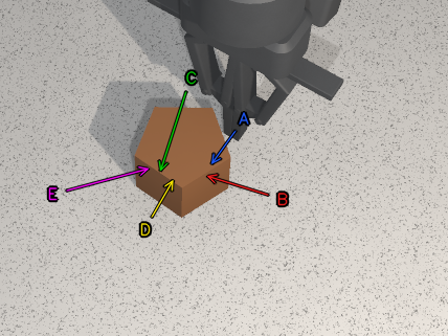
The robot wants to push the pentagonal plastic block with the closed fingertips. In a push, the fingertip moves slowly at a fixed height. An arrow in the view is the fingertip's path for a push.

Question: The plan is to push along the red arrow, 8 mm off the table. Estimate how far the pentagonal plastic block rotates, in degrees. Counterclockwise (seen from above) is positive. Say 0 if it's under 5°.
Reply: 0
